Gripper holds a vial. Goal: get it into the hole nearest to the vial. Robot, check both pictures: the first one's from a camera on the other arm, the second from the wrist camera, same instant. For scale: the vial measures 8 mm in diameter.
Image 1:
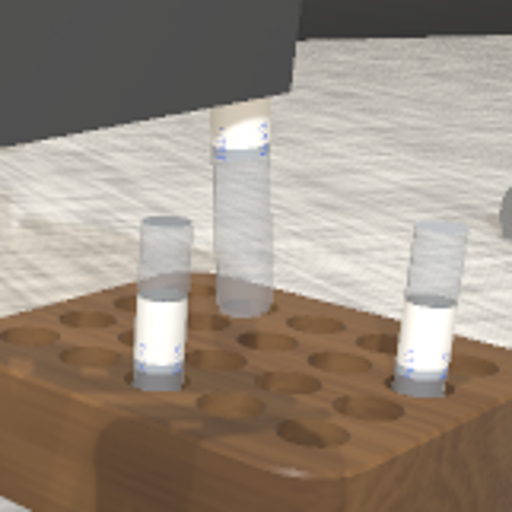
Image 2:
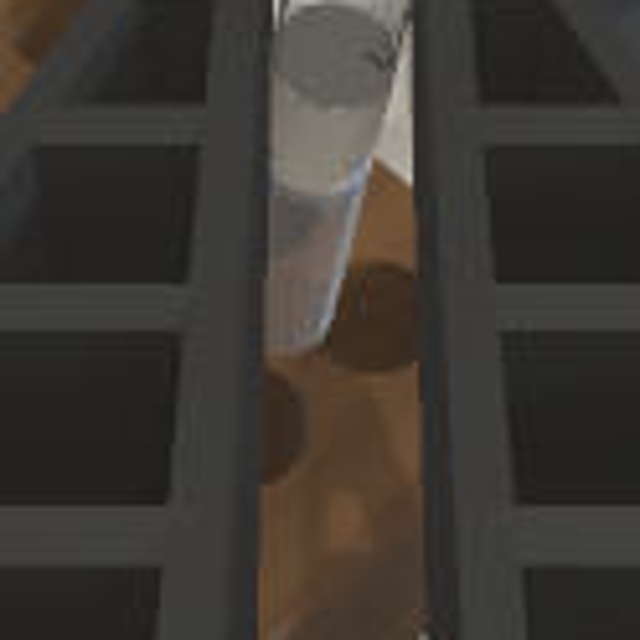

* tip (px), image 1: (244, 307)
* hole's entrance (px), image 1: (231, 404)
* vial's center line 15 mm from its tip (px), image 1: (242, 211)
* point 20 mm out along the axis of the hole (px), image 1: (241, 280)
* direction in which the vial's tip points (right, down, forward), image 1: [0.11, 0.87, 0.48]
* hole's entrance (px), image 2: (242, 426)
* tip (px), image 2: (280, 309)
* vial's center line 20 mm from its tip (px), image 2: (307, 180)
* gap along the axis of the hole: 17 mm
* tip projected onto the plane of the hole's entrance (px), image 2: (284, 425)
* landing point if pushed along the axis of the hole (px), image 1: (235, 413)
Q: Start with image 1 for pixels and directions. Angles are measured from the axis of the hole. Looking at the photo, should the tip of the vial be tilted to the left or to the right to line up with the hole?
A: To the left.
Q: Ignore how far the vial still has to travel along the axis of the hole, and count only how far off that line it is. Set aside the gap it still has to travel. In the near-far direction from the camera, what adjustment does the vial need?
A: Move it farther from the camera.
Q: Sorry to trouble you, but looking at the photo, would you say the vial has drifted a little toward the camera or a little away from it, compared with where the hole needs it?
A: toward
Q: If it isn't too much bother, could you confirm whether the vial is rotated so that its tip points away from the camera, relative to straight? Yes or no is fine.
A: Yes
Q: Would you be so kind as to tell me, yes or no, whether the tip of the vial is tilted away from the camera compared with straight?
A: Yes
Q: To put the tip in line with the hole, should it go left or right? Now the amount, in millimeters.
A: 1 mm left
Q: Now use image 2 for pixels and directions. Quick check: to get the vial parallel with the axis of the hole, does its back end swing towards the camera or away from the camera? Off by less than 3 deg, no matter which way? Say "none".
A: away
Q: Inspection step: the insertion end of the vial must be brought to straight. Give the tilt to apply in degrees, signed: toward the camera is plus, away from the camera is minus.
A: 7.6°
